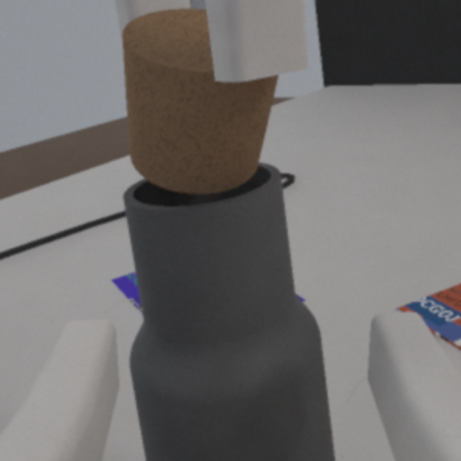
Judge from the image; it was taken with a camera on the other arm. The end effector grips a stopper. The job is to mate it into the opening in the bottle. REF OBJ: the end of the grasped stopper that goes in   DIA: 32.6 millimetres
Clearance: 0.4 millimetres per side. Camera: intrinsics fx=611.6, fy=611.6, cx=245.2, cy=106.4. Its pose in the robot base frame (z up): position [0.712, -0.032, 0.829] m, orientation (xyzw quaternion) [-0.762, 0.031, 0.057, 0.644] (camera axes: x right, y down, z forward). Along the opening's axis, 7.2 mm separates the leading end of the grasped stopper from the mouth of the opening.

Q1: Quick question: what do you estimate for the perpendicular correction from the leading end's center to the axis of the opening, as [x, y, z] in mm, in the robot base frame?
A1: [0.7, 0.7, 0.0]
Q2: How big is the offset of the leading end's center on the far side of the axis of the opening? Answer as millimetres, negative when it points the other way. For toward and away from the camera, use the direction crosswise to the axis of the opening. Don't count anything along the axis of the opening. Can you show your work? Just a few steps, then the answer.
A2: Leading end at (195,154), opening at (202,182)
Gap along the axis ≈ 7.2 mm
Pushed straight in, it lands at (199,183)
Its miss has a component of 0.7 px nearer to the camera
Scale that way ≈ 1.14 px/mm
Offset = 0.7 / 1.14 = 0.6 mm
So: -0.6
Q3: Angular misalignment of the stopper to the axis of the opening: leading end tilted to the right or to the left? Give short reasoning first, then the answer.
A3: Leading end at (195,154)
30 mm back along its center line: (204,38)
If it were straight, that would be at (176,28)
The difference has a component of 25.2 px to the right
At about 4.52 px/mm, that's 25.2 / 4.52 = 5.6 mm
Its upper end leans asin(5.6 / 30) = 11° that way, so its leading end points to the left
So: Left
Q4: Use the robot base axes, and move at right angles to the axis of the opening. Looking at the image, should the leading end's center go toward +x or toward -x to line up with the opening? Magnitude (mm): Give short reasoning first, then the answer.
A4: Move to the right ≈ 0.8 mm, along [0.99, 0.14, 0.00]
Move further from the camera ≈ 0.6 mm, along [-0.14, 0.99, 0.00]
x: 0.8 × 0.99 + 0.6 × -0.14 = 0.7 mm
So: 0.7 mm +x
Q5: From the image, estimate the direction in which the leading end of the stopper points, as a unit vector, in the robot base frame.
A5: [-0.23, 0.32, -0.92]
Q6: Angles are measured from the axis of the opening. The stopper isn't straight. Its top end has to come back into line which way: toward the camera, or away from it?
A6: away
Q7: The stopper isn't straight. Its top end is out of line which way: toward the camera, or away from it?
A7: toward
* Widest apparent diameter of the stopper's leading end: 128 px
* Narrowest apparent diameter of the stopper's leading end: 71 px
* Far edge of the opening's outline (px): (199,165)
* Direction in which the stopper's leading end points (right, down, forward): [-0.11, 0.87, 0.48]
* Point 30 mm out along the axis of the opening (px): (184,58)
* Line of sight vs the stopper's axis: 56 degrees
